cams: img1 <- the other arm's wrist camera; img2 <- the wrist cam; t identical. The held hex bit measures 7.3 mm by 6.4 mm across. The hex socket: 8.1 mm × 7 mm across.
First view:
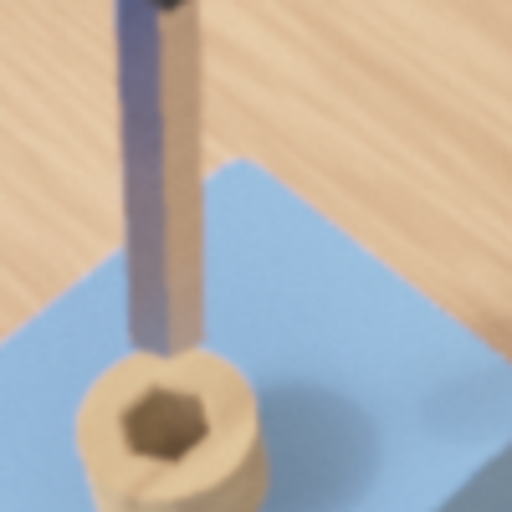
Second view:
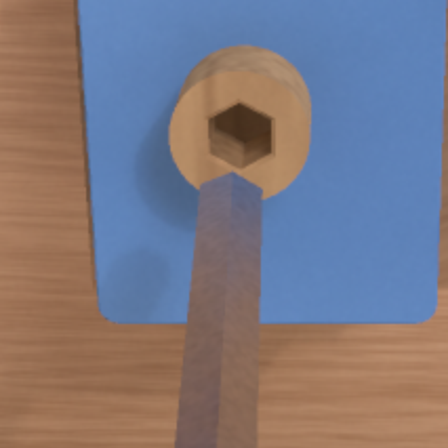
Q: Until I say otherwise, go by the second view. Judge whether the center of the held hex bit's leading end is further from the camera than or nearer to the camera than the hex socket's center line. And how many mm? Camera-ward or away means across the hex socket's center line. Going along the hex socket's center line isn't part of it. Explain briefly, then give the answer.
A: The second view: tip at (230, 198), hex socket at (239, 138)
The first view: tip at (166, 332), hex socket at (166, 421)
Let g be the gap along the axis, d the offset away from the second view's camera, and s the offset to the right in the second view
s ≈ 0.2 mm
In the second view it looks 6.3 mm out along the axis: 0.37 g + 0.93 d = 6.3
In the first view it looks 7.3 mm out along the axis: 0.55 g + 0.27 d + 0.79 s = 7.3
Solving: g = 12.0 mm, d = 2.0 mm
So: further, 2.0 mm

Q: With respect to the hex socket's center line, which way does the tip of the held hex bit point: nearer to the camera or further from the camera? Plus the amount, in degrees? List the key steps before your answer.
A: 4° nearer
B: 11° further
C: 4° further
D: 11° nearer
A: If it were straight, the held hex bit would be seen about 24° from end-on
It's seen about 35° from end-on
Its back end leans 35 - 24 = 11° further from the camera, so its tip points nearer to the camera
So: D

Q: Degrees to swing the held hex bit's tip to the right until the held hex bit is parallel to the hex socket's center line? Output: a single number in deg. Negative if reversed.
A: 4

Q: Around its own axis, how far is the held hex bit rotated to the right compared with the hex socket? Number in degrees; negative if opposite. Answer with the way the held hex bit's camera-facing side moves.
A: 7

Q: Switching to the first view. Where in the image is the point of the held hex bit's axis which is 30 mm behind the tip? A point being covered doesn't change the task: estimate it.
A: (158, 68)

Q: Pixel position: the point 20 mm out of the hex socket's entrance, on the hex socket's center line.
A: (132, 292)

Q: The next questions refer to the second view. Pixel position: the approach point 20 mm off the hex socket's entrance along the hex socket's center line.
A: (225, 212)

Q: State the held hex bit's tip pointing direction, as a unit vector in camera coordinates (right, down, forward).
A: [-0.03, -0.49, 0.87]

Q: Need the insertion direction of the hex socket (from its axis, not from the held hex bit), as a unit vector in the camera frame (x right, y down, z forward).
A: [0.00, -0.32, 0.95]

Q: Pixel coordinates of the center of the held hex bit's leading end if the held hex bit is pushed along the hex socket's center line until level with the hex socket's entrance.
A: (238, 155)

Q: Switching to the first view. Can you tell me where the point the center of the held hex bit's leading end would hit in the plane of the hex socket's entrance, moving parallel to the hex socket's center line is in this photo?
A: (185, 408)
